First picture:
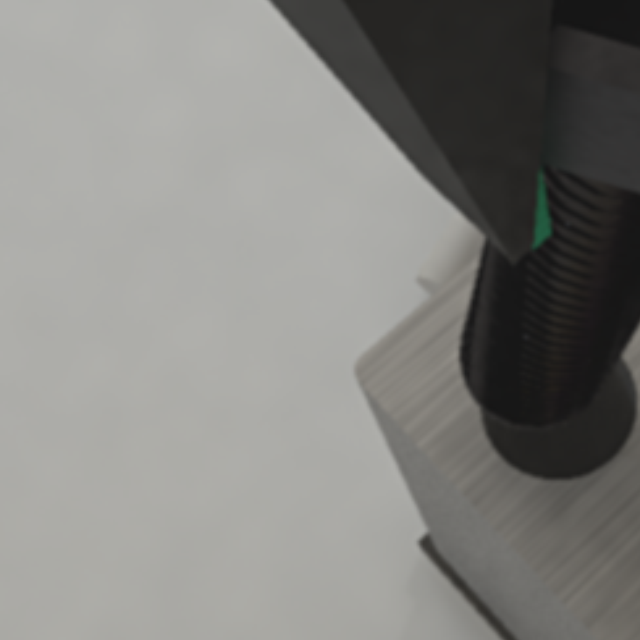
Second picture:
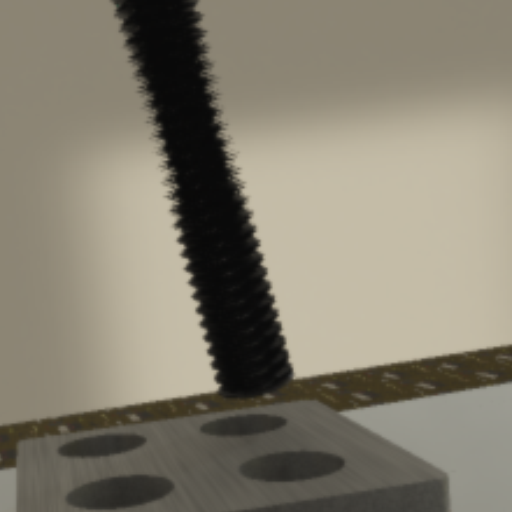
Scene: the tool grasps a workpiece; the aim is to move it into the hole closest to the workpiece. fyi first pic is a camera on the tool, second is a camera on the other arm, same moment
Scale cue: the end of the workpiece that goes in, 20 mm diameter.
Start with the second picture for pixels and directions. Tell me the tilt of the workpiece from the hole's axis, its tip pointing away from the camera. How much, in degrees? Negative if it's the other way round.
6
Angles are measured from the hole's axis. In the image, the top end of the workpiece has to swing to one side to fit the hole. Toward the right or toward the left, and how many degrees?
Toward the right, 9°
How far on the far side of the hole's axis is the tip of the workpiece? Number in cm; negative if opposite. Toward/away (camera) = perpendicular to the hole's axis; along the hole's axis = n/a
0.12
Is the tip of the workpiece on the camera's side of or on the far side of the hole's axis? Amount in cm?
far side, 0.12 cm
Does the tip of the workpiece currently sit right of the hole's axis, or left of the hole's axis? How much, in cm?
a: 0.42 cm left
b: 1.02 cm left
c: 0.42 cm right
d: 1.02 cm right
c
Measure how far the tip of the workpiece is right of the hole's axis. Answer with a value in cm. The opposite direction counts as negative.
0.42
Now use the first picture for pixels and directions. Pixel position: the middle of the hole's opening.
(559, 403)
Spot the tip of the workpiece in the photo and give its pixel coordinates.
(532, 359)
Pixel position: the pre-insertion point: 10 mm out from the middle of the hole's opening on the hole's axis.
(555, 379)
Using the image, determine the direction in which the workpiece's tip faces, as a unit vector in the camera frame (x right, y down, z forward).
[-0.18, 0.37, 0.91]
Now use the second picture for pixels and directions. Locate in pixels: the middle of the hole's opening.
(243, 424)
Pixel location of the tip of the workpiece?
(256, 385)
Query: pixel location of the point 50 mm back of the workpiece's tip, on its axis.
(204, 187)
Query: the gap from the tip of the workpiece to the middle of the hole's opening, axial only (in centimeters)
0.92 cm
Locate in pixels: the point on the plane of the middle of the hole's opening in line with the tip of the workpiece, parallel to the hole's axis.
(260, 422)
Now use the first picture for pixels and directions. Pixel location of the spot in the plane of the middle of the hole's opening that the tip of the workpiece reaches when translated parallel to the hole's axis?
(536, 382)
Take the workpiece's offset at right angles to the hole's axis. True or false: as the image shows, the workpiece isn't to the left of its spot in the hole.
False
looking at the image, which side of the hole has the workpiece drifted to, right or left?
left
